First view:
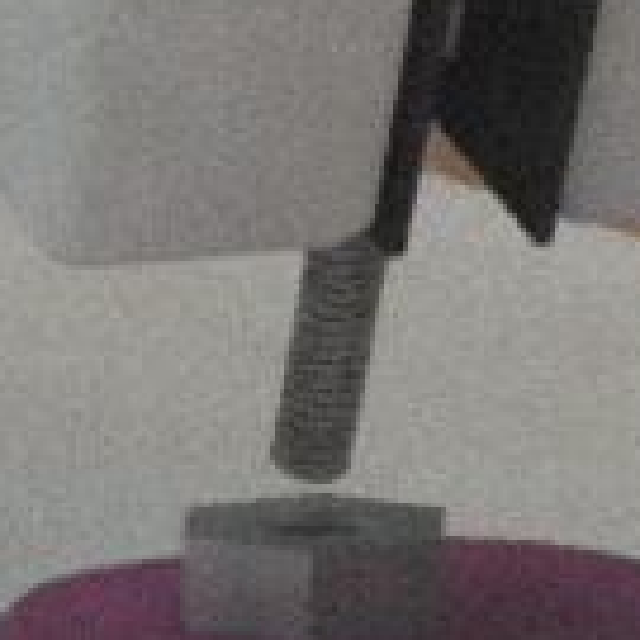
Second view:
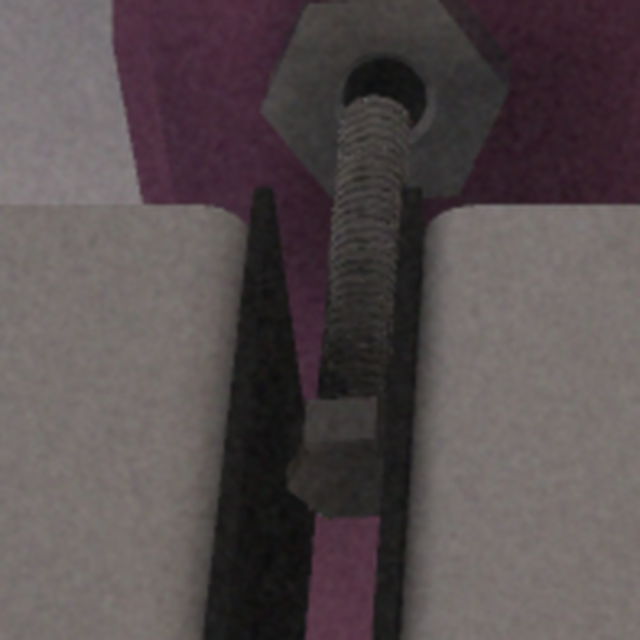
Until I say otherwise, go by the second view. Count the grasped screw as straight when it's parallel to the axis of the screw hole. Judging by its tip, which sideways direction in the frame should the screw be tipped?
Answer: Right
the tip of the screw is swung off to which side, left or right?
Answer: left
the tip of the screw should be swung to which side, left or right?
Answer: right
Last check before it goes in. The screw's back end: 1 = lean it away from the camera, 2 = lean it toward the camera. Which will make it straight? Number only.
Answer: 2
